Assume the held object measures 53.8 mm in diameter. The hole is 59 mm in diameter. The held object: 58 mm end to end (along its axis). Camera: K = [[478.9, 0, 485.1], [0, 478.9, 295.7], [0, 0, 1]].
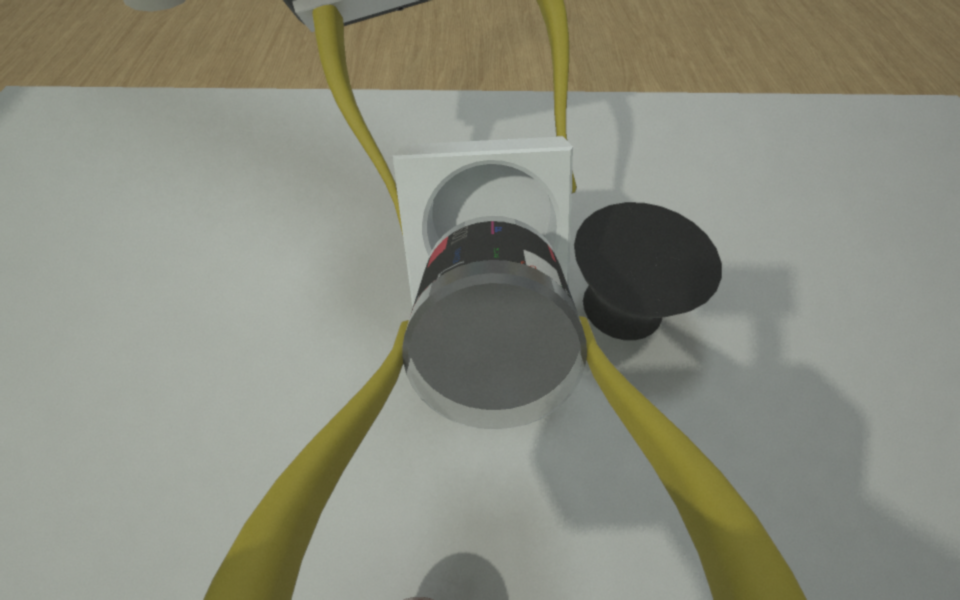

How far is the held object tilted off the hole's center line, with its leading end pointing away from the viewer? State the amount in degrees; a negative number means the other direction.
0.0
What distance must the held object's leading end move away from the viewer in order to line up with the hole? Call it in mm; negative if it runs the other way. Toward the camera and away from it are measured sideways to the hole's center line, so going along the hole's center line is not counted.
-9.4
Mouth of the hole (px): [491, 231]
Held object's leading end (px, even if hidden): [492, 280]
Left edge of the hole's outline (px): [426, 233]
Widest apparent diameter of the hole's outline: 131 px
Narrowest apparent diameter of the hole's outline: 125 px
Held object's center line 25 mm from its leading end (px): [493, 308]
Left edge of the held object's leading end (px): [430, 281]
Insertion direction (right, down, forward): [0.00, -0.43, 0.90]
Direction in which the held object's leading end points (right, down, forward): [0.00, -0.43, 0.90]
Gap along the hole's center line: 32.9 mm
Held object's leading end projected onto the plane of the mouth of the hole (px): [492, 251]
